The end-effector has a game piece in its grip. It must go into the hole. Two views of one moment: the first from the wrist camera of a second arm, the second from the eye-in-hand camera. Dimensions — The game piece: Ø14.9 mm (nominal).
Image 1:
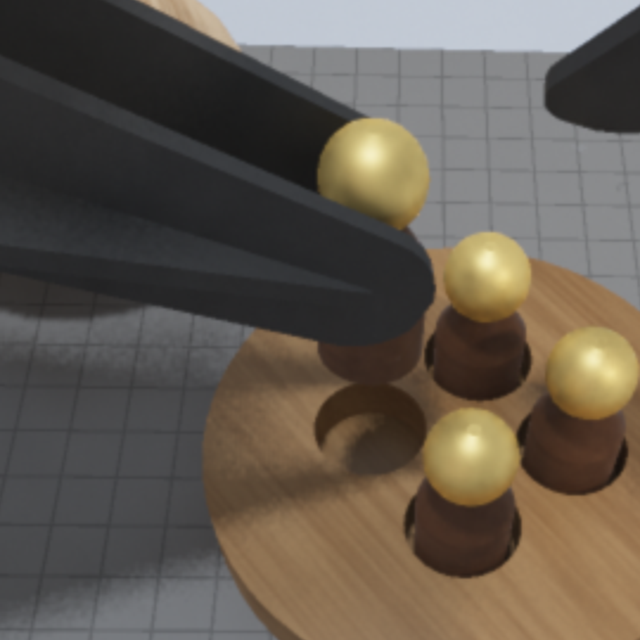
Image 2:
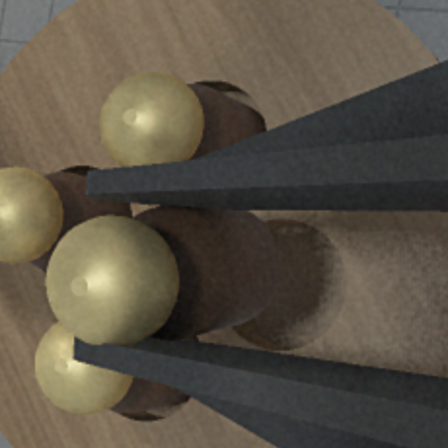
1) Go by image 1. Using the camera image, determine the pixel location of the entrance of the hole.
(370, 427)
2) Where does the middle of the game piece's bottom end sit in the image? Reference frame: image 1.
(369, 348)
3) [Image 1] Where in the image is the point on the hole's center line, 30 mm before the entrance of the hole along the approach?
(365, 302)
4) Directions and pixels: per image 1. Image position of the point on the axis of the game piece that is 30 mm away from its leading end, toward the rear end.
(374, 166)
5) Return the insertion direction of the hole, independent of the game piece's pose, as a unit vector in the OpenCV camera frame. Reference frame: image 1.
[-0.03, 0.47, 0.88]
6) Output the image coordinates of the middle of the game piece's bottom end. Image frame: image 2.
(222, 265)
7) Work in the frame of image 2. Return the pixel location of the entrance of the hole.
(279, 284)
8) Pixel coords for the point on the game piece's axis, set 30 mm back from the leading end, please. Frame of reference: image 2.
(104, 282)
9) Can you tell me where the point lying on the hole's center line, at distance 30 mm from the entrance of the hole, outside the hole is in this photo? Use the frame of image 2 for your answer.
(200, 278)
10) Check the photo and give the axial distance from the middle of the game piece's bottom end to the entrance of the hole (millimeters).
22.4 mm
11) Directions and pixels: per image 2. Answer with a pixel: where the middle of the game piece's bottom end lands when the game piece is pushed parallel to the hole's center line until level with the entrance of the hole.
(278, 271)
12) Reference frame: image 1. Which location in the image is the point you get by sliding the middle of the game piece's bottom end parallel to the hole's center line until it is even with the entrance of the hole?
(372, 436)
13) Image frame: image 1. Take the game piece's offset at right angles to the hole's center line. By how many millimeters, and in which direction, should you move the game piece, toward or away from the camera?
1.8 mm away from the camera
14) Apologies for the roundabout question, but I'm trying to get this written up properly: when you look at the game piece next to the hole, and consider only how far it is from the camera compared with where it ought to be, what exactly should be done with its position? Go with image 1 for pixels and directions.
Move it farther from the camera
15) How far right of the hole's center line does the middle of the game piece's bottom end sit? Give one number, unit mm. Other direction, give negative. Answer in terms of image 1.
0.3
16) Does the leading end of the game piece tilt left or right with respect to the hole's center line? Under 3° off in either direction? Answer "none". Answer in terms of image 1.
none
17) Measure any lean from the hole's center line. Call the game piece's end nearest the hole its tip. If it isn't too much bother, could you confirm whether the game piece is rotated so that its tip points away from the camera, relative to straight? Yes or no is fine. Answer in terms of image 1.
No
